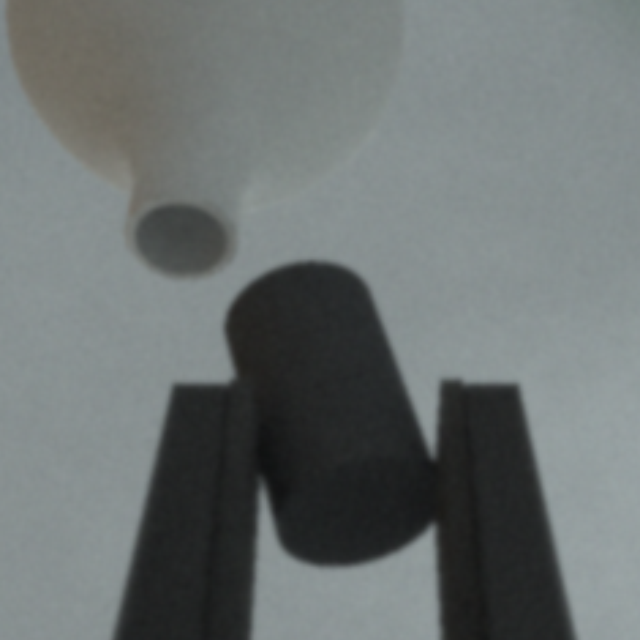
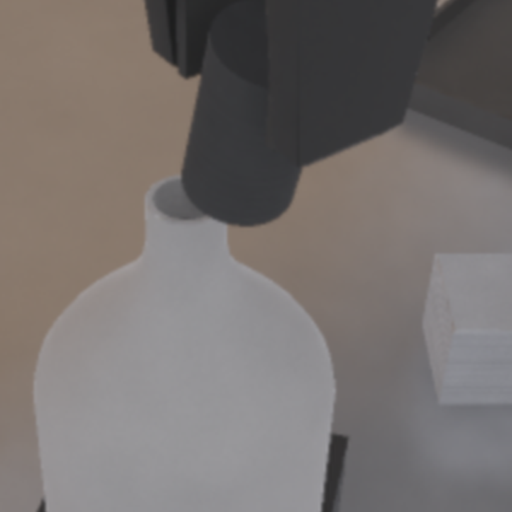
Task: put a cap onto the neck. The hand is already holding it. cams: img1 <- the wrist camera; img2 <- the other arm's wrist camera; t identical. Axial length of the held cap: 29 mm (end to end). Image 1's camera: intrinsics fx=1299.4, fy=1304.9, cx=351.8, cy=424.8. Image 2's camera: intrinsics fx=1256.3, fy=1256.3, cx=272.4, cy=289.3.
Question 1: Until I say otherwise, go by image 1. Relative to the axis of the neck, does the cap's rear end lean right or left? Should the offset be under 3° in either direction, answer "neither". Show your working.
Leading end at (298, 317)
20 mm back along its center line: (339, 446)
If it were straight, that would be at (293, 449)
The difference has a component of 45.1 px right
At about 9.37 px/mm, that's 45.1 / 9.37 = 4.8 mm
Its rear end leans asin(4.8 / 20) = 14° that way, so its leading end points left
Answer: right
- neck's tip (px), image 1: (181, 240)
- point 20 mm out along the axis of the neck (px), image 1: (166, 358)
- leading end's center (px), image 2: (237, 182)
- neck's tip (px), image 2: (186, 198)
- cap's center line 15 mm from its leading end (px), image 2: (255, 115)
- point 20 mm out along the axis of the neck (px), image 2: (187, 98)
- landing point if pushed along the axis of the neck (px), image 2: (235, 246)
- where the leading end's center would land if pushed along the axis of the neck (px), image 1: (301, 244)

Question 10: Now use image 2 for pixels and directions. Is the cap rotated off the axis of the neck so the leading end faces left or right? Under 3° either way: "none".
left

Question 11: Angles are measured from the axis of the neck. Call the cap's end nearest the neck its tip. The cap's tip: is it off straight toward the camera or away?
Away, by 12°.

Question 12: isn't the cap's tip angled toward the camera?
no
